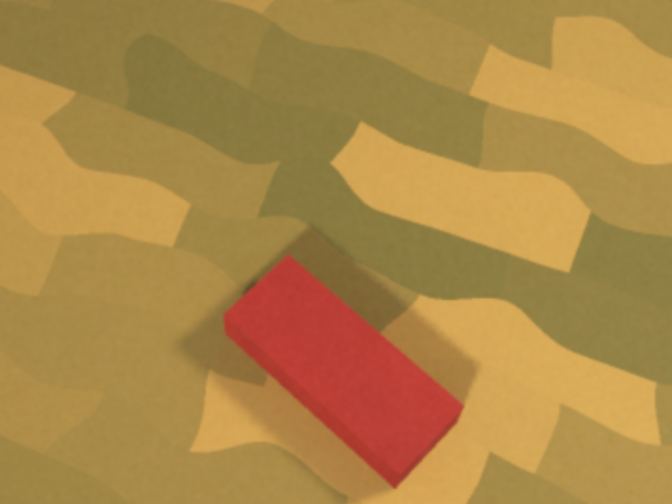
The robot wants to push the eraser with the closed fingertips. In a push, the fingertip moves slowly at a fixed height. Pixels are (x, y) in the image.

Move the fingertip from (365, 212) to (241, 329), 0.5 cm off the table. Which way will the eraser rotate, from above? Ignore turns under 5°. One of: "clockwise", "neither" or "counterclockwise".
counterclockwise
